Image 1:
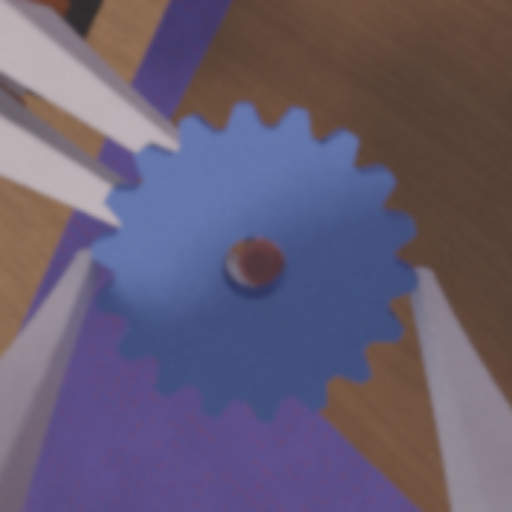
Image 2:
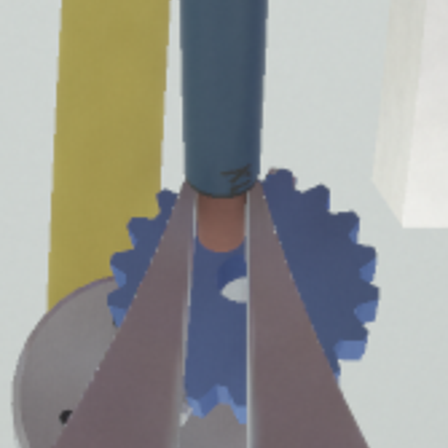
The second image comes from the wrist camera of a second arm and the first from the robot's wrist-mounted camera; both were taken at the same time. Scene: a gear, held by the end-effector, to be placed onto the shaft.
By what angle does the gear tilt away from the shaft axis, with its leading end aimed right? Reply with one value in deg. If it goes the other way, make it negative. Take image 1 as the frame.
-10
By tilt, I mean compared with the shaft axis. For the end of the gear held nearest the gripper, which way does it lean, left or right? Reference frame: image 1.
right
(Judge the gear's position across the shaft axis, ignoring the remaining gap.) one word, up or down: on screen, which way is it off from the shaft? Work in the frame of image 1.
up
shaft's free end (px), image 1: [259, 265]
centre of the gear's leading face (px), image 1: [255, 256]
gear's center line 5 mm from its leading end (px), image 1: [255, 262]
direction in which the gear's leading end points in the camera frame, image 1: [0.04, -0.01, 1.00]
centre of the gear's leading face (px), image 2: [242, 277]
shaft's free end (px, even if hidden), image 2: [221, 238]
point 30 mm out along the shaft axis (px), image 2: [219, 330]
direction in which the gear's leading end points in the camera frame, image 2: [-0.08, -0.70, -0.71]
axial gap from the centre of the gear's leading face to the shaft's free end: 11.3 mm
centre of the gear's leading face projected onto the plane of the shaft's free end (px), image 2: [244, 239]
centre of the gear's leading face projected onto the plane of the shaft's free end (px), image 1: [268, 245]
